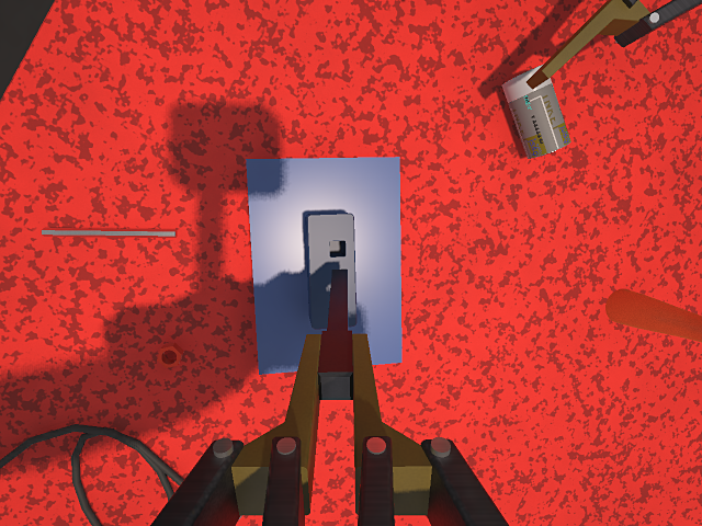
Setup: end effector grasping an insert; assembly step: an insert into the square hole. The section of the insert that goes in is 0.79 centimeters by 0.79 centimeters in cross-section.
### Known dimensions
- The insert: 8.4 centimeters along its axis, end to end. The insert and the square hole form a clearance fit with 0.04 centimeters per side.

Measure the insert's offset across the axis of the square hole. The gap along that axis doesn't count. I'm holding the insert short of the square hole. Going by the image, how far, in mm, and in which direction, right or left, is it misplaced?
1.1 mm, left
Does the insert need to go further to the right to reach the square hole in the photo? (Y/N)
Y
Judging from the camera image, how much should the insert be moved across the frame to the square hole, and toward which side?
1.1 mm toward the right
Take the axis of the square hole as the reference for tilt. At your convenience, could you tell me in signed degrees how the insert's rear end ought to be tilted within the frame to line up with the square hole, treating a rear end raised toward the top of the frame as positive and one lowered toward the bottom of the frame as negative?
+15°
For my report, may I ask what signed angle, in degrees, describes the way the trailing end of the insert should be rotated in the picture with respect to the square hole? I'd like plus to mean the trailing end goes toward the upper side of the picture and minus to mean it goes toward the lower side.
+15°
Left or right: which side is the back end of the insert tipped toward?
Left
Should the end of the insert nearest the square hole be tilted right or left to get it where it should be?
left
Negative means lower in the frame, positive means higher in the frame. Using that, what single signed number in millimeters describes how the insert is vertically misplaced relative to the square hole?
-12.2 mm
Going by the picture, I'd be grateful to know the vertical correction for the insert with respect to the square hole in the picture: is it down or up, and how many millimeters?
Up, 12.2 mm
